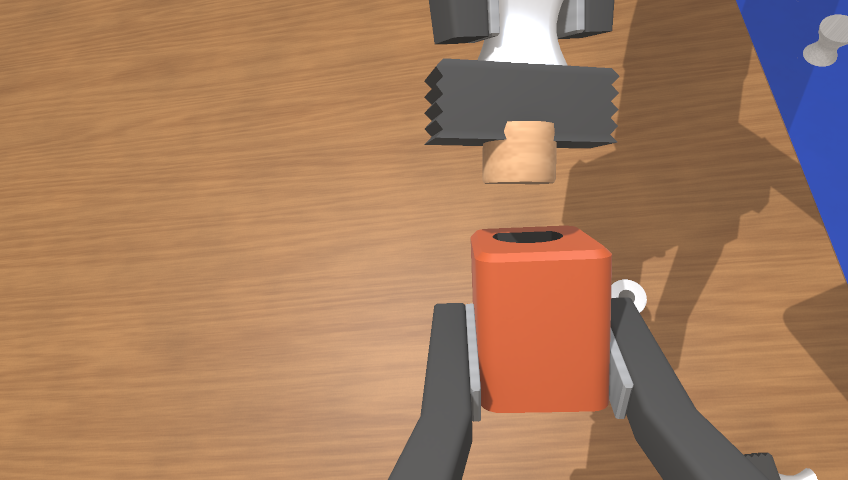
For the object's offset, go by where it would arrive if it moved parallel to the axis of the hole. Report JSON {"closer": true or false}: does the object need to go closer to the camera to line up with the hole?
{"closer": false}
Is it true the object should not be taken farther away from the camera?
No
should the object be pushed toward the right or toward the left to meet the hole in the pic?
toward the right
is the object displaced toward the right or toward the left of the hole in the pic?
toward the left
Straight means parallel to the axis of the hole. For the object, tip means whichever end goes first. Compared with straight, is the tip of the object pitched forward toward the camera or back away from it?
The tip is pitched forward toward the camera.
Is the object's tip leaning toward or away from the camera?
It's leaning toward the camera.
